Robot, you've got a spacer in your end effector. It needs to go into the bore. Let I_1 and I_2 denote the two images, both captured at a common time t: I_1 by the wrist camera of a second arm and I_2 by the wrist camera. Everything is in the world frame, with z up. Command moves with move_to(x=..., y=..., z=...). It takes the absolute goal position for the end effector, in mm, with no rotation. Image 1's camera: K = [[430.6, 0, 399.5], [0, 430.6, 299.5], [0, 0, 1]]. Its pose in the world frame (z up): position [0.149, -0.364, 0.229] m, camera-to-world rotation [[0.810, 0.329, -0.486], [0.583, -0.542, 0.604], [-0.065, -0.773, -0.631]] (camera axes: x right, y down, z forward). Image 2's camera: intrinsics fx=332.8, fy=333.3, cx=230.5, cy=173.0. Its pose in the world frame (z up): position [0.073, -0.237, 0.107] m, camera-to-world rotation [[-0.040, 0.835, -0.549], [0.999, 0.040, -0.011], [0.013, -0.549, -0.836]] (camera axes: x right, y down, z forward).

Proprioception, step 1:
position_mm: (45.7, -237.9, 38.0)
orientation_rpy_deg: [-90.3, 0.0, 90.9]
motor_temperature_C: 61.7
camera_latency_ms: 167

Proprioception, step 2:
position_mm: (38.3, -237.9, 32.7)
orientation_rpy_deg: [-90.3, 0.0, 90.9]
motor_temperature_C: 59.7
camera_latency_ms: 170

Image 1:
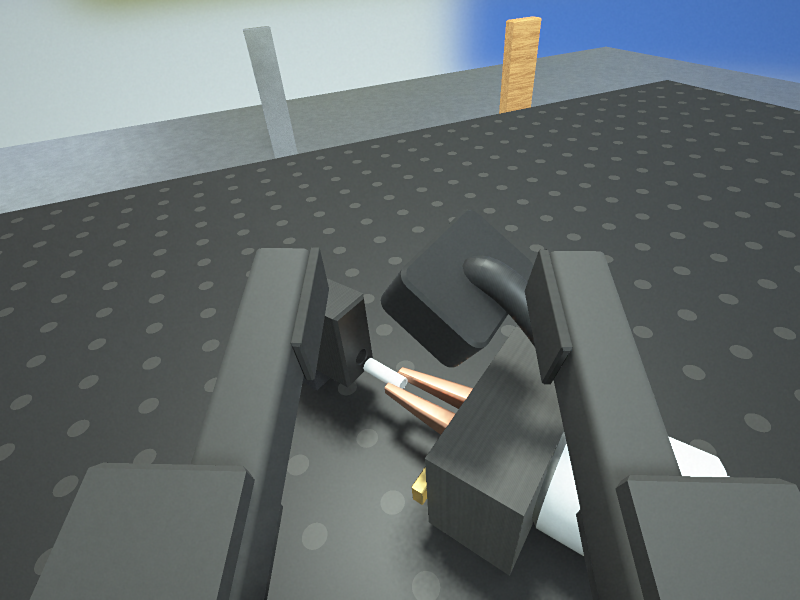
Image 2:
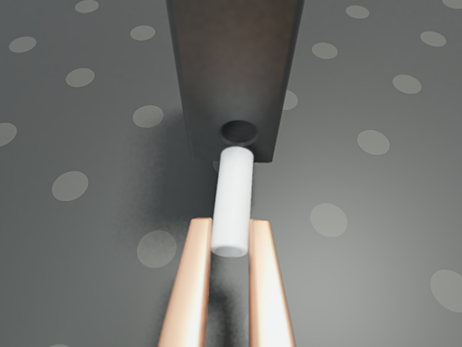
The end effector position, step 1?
(45.7, -237.9, 38.0)
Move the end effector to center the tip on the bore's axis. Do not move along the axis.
move_to(x=38.3, y=-237.7, z=36.8)
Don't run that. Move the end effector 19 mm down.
move_to(x=38.3, y=-237.9, z=13.7)
